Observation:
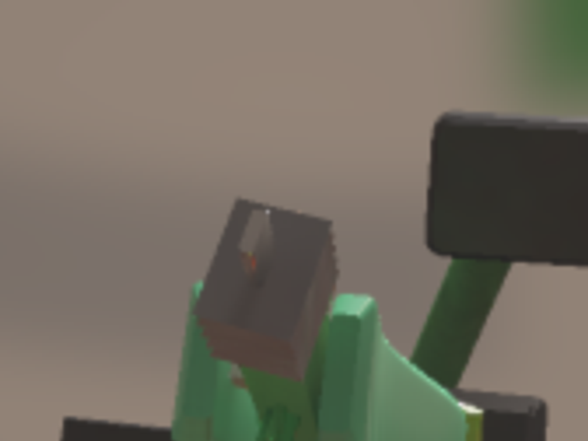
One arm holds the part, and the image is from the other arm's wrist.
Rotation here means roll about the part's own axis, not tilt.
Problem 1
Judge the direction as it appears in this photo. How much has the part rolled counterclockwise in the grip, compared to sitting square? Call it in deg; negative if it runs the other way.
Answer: -10
